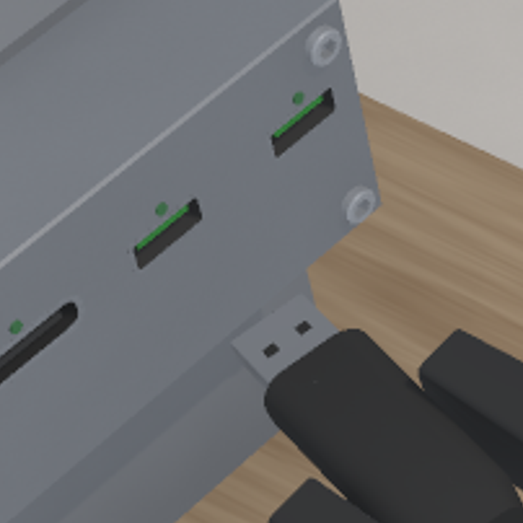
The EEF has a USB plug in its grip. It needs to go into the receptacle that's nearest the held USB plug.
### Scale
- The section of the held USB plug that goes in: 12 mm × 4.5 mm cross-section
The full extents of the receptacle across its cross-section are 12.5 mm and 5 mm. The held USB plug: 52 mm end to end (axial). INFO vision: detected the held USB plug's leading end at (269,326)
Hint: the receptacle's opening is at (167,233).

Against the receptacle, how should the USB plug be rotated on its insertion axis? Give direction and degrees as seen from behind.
Clockwise 6°
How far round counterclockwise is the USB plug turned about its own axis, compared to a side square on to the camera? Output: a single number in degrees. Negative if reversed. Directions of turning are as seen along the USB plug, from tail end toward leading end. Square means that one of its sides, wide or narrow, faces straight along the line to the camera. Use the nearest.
-12
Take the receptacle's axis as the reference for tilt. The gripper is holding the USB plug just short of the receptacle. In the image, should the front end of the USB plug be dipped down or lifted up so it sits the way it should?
down
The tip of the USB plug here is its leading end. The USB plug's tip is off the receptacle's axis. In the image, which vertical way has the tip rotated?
Up
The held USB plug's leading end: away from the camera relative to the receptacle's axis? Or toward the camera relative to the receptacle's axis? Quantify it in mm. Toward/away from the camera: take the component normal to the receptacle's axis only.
Toward, 9 mm
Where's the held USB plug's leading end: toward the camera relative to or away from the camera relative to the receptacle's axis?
Toward
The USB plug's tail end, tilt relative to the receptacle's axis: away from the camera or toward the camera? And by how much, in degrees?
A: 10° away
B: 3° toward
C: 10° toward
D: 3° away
C
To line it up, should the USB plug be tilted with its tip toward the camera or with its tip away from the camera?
Tilt it 10° with its tip toward the camera.
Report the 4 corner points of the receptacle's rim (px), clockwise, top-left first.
(131,248), (196,195), (202,218), (139,271)
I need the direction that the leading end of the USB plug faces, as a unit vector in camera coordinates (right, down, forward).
[-0.64, -0.57, 0.51]
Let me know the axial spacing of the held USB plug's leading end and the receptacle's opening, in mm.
29 mm
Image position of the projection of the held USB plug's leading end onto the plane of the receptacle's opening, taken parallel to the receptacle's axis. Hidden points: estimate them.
(124,228)
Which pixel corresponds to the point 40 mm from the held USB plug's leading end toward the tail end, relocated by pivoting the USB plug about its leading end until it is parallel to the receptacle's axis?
(486,472)
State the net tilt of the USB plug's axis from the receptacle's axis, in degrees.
13°
